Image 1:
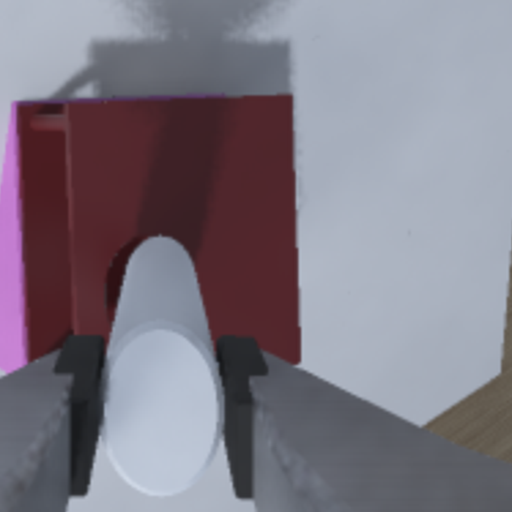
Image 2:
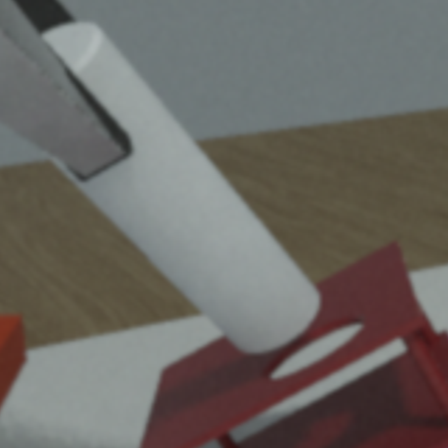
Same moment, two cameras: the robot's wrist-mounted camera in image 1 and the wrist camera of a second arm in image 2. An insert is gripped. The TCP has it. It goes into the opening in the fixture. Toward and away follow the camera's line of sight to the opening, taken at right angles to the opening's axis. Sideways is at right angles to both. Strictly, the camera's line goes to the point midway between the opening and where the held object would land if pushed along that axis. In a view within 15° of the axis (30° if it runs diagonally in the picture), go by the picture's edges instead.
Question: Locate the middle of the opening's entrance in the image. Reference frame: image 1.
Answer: (142, 292)
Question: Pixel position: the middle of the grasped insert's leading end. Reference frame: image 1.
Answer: (160, 284)
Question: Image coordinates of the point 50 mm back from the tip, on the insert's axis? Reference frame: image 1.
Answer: (160, 329)
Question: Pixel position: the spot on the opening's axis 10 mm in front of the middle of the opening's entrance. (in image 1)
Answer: (162, 298)
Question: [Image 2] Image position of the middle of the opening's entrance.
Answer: (313, 346)
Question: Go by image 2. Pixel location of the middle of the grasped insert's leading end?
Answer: (277, 320)
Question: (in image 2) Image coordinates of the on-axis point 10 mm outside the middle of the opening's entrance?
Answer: (294, 315)
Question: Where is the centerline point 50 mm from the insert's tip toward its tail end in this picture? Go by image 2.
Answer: (176, 208)
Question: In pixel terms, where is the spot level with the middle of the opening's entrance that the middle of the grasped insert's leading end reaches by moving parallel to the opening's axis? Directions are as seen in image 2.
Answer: (299, 355)
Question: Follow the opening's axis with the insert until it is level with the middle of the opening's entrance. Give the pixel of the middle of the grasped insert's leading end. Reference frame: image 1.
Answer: (138, 277)
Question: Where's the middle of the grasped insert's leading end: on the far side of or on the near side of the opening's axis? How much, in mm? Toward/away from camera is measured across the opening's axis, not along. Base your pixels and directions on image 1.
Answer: Near side, 3 mm
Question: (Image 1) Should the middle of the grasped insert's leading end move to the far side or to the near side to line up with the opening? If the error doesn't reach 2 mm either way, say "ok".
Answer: Far side
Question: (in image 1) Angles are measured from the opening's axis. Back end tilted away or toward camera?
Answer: toward
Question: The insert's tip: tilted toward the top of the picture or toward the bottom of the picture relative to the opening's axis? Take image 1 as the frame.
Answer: Up
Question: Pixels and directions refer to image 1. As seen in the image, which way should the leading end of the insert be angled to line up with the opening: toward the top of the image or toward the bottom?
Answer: bottom
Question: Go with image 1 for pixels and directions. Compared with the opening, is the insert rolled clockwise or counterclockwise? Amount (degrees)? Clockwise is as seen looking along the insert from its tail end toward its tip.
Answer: Clockwise, 3 degrees
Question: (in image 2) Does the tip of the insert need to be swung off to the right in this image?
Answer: No.
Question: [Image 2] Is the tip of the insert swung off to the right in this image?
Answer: Yes.
